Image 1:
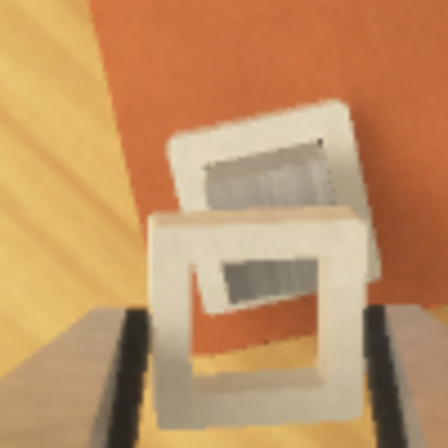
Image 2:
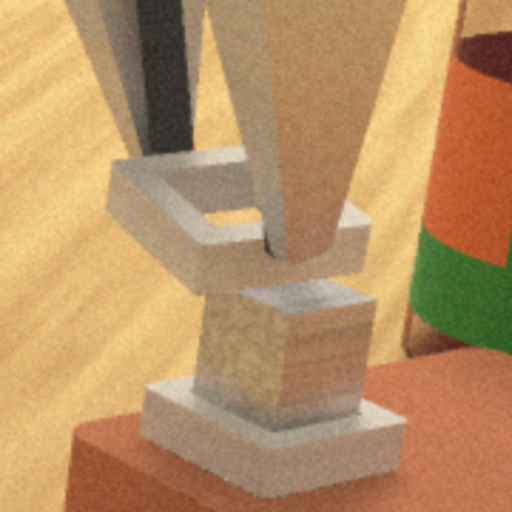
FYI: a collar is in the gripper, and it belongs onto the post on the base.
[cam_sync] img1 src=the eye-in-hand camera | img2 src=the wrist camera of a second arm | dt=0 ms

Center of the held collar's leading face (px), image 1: (251, 308)
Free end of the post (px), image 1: (277, 233)
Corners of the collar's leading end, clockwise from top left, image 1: (146, 212), (353, 204), (350, 397), (151, 409)
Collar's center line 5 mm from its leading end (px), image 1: (258, 321)
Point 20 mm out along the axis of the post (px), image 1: (280, 270)
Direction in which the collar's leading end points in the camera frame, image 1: [-0.14, -0.22, 0.97]
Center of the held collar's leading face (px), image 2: (231, 241)
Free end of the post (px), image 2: (292, 289)
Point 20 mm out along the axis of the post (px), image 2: (316, 133)
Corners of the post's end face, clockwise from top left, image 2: (207, 278), (293, 264), (377, 299), (291, 315)
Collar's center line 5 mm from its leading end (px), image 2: (237, 205)
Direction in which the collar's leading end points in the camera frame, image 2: [-0.07, 0.84, 0.53]
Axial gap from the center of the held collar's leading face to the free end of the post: 6 mm
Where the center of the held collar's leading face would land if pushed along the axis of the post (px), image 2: (225, 284)
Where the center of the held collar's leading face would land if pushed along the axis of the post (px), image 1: (251, 296)
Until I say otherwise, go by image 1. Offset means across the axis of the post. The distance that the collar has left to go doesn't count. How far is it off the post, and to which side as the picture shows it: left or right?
3 mm to the left
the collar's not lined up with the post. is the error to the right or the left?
to the left
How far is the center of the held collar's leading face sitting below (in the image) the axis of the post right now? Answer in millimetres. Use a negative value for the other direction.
+8
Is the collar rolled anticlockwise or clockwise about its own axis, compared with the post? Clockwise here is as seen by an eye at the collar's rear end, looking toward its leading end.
Clockwise
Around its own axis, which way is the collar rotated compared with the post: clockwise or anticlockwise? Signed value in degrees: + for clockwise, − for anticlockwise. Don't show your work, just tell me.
+12
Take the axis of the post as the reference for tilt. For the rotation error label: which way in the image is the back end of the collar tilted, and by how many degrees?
Right, 8°
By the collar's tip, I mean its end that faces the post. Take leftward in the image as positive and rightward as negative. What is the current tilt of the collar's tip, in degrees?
8°
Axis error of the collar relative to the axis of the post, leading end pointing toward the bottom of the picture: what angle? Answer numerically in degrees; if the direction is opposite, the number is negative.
-4
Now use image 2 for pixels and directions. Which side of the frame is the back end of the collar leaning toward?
Right
